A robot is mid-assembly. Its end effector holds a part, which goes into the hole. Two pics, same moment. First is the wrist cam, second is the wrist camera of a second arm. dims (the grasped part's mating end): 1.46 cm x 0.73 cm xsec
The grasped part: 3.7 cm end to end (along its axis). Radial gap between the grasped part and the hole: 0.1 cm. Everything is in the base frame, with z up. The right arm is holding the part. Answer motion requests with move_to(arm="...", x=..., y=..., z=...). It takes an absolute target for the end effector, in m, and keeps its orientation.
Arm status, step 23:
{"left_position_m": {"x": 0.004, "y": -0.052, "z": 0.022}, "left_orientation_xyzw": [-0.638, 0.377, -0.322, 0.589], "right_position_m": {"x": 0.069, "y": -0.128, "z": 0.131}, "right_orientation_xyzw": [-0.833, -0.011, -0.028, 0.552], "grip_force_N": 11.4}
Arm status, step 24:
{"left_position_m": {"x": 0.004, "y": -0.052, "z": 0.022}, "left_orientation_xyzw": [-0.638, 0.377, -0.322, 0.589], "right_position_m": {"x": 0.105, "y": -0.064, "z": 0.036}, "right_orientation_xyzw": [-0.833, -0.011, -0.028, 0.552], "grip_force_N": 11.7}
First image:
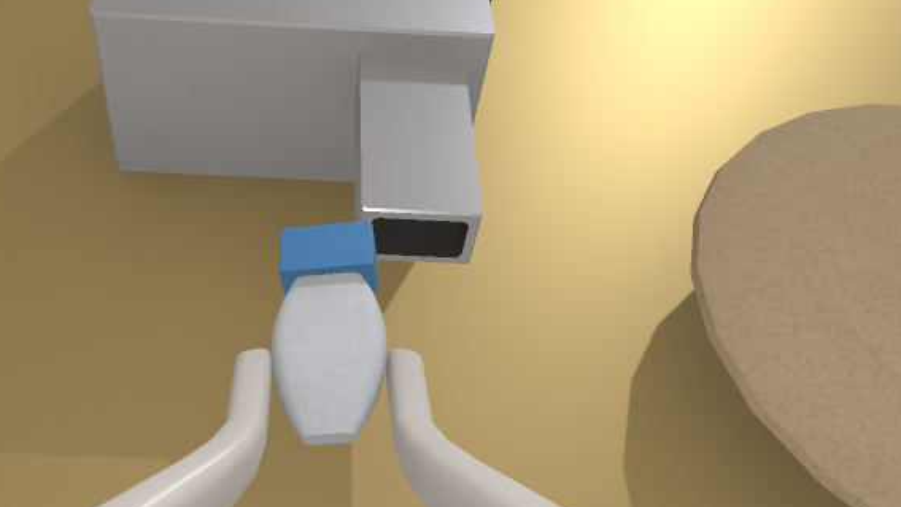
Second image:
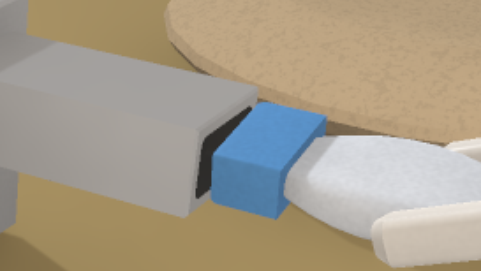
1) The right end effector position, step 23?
{"x": 0.069, "y": -0.128, "z": 0.131}
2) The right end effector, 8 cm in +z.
move_to(arm="right", x=0.105, y=-0.064, z=0.116)
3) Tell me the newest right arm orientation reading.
[-0.833, -0.011, -0.028, 0.552]
